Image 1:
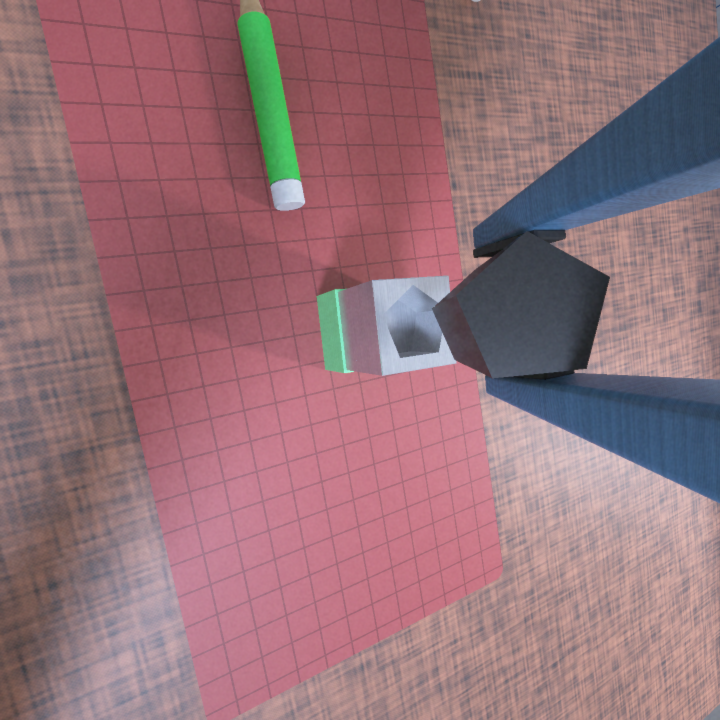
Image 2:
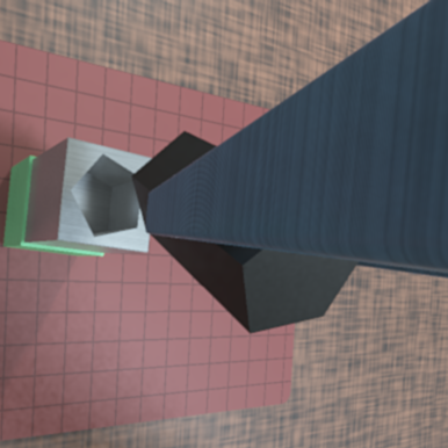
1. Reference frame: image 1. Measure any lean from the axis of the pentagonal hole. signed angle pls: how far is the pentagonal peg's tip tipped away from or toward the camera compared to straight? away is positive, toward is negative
+28°
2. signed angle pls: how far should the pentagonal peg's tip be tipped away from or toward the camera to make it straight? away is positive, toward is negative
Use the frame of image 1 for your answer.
-28°
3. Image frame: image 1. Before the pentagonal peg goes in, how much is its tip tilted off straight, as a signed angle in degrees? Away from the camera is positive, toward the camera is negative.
+28°
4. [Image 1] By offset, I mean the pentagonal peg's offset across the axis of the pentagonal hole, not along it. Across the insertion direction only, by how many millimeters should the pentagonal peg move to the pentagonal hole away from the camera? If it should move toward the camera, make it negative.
+1.6 mm
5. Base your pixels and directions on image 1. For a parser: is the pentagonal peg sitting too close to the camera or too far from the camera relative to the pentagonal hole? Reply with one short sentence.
It is too close to the camera.
